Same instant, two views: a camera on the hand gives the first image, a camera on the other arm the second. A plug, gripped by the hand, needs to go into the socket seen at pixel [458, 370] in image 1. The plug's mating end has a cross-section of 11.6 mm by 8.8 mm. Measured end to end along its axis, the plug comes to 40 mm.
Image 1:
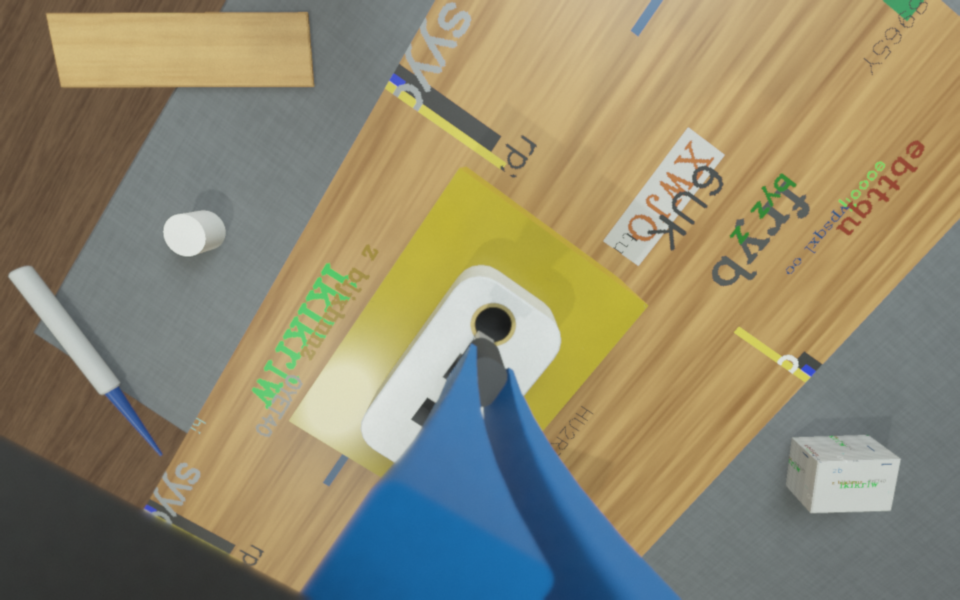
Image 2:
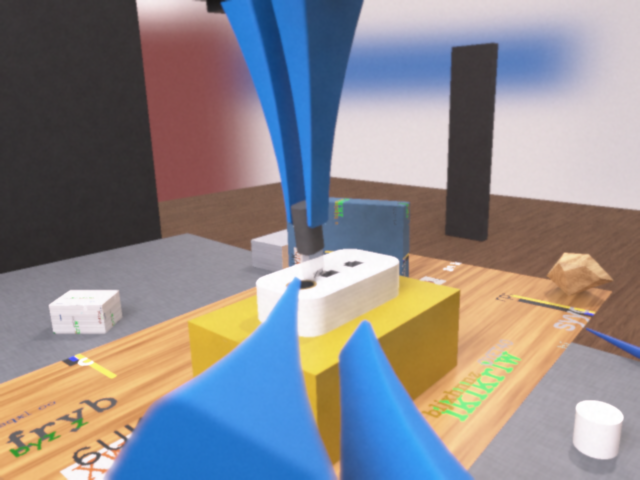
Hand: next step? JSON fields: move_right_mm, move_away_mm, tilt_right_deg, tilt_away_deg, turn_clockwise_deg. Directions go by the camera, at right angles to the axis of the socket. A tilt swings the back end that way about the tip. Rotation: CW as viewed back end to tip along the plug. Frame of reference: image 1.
{"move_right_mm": -5.8, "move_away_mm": 10.9, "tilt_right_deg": -3, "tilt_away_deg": 7, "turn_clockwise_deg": 2}
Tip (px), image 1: [477, 347]
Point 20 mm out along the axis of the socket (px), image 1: [454, 393]
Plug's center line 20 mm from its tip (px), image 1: [479, 363]
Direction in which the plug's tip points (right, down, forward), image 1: [-0.05, -0.16, 0.99]
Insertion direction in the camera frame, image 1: [0.03, -0.27, 0.96]
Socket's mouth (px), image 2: [329, 273]
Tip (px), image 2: [314, 275]
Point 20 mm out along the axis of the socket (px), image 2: [328, 239]
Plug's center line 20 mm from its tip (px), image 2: [309, 241]
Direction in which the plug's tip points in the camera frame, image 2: [0.11, 0.93, 0.35]
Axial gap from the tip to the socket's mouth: 2.3 mm
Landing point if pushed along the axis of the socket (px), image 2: [314, 279]
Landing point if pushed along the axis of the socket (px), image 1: [477, 345]
